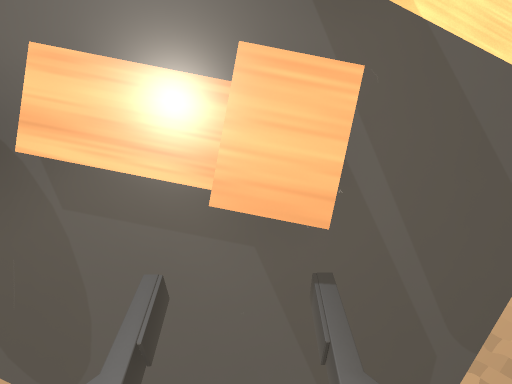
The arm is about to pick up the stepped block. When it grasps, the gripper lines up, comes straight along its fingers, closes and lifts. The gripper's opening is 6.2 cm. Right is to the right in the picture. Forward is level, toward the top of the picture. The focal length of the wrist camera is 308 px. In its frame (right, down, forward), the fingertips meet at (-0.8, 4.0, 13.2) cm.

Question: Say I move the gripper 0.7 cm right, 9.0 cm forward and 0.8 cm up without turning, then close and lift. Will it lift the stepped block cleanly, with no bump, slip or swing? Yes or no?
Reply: No
